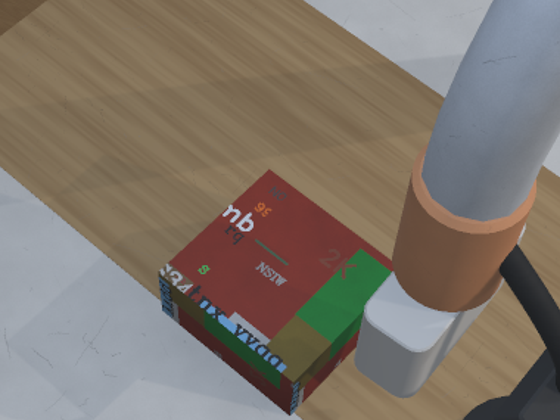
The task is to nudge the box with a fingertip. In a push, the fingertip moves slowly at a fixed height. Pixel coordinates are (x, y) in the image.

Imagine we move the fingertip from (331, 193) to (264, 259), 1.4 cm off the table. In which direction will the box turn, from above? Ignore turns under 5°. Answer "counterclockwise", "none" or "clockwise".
counterclockwise
